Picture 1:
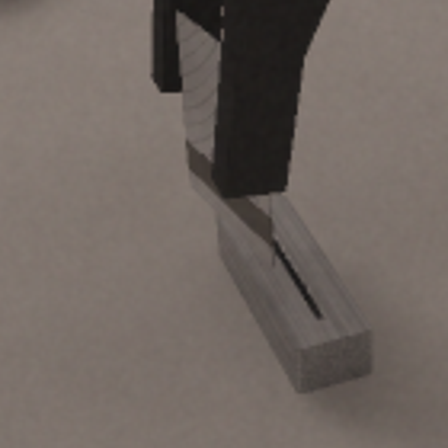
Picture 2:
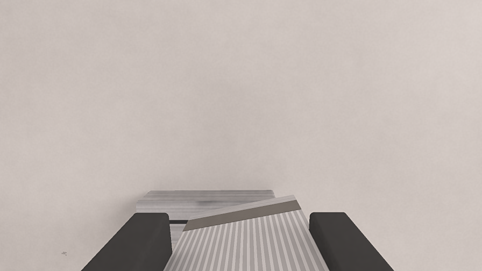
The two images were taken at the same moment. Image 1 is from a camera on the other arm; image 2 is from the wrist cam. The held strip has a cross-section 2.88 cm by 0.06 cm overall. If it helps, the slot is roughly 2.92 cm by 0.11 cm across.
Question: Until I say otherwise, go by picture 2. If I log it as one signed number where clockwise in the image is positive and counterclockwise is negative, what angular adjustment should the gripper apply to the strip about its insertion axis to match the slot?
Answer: 11°
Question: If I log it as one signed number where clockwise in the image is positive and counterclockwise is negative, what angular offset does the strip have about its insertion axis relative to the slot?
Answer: -11°
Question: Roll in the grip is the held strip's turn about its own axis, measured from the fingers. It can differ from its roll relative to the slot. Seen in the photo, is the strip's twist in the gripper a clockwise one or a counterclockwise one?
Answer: It's a counterclockwise twist.
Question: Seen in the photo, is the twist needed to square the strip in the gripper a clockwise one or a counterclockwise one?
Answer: It's a clockwise twist.
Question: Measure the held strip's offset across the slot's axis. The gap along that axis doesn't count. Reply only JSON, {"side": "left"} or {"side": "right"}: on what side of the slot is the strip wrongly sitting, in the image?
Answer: {"side": "right"}
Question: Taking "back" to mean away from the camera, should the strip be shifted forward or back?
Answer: back
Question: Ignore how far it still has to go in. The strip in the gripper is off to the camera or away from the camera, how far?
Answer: To the camera, 8.9 mm.
